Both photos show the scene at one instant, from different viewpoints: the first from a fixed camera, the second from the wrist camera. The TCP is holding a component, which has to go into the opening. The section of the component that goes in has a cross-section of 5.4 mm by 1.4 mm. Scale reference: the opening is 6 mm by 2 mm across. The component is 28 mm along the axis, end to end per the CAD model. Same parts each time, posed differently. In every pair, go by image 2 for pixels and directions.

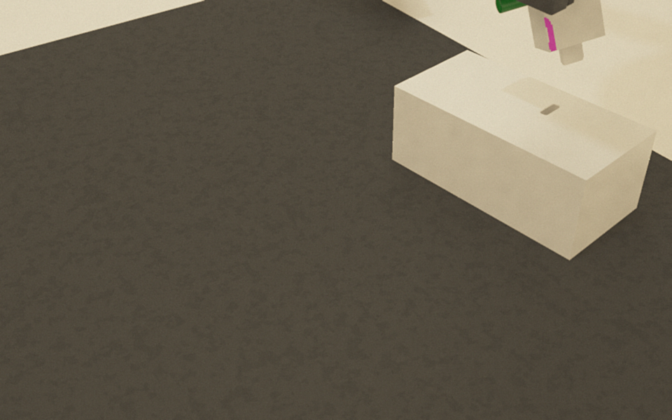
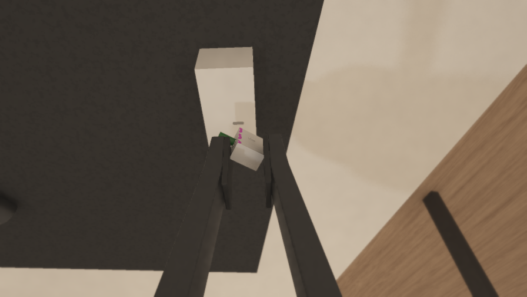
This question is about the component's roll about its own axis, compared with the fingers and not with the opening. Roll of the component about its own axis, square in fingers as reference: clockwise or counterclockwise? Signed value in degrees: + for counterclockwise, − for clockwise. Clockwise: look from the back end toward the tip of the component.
-30

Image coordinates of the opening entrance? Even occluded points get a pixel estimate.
(238, 123)

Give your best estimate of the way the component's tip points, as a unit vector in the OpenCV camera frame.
[-0.04, -0.36, 0.93]

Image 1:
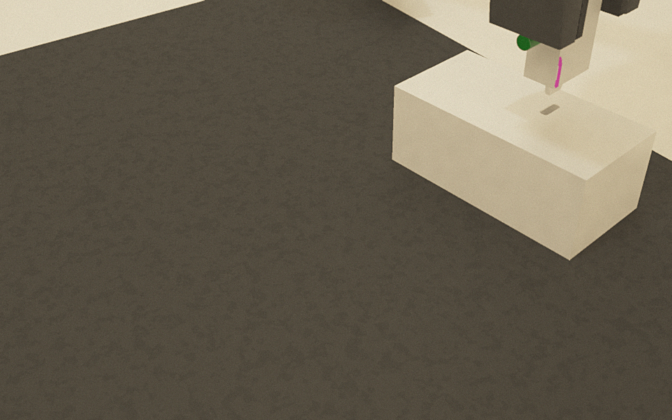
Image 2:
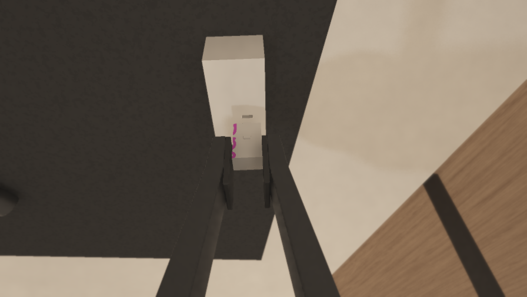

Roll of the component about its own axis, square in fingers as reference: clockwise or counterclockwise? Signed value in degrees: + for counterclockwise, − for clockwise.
0

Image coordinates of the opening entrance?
(247, 116)

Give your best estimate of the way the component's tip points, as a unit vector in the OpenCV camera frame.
[-0.04, -0.72, 0.69]
